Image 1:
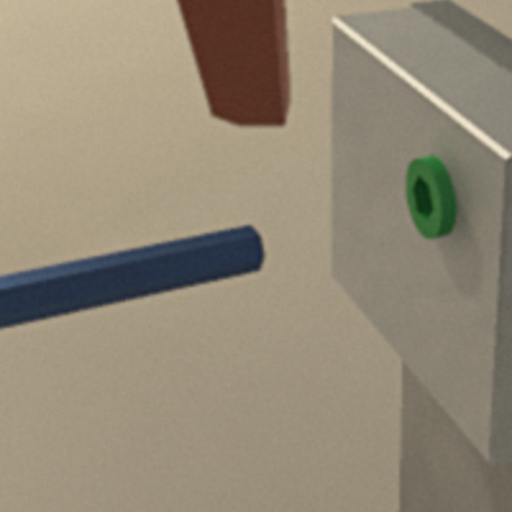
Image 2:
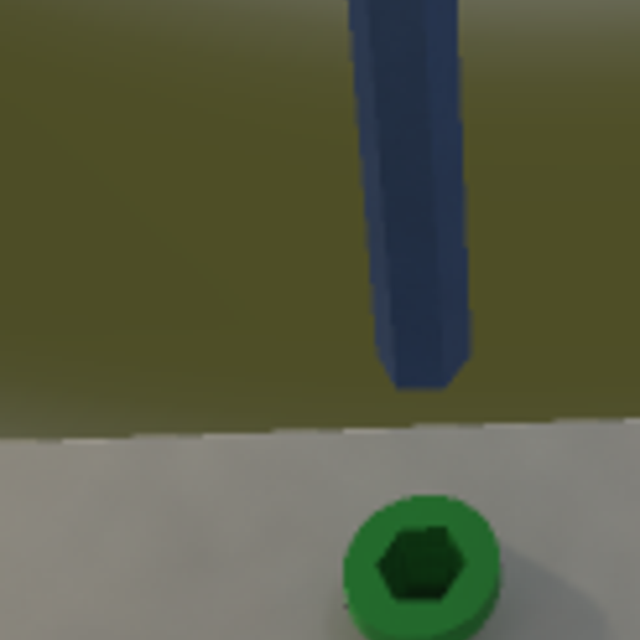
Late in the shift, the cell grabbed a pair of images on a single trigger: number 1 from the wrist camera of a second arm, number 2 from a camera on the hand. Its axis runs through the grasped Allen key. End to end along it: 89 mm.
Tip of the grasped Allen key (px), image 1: (257, 247)
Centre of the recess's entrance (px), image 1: (422, 198)
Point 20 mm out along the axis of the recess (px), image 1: (308, 220)
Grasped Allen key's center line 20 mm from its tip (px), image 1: (128, 275)
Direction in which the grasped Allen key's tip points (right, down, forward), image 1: [0.86, -0.16, 0.48]
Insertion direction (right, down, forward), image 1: [0.88, -0.15, 0.45]
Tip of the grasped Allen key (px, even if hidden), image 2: (424, 358)
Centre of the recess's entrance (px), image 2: (421, 563)
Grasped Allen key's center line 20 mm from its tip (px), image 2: (413, 177)
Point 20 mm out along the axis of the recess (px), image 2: (402, 418)
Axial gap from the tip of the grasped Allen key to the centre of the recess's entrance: 29.2 mm
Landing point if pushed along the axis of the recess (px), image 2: (450, 578)
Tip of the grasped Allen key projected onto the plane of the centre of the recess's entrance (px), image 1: (429, 213)

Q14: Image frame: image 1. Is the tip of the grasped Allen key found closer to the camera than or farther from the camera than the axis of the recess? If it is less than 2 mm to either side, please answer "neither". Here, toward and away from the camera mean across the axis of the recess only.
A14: neither

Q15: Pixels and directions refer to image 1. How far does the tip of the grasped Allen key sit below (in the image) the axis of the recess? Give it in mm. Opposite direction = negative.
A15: 2.5

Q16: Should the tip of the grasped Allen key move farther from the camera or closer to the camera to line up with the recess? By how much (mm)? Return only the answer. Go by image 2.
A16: 1.9 mm farther
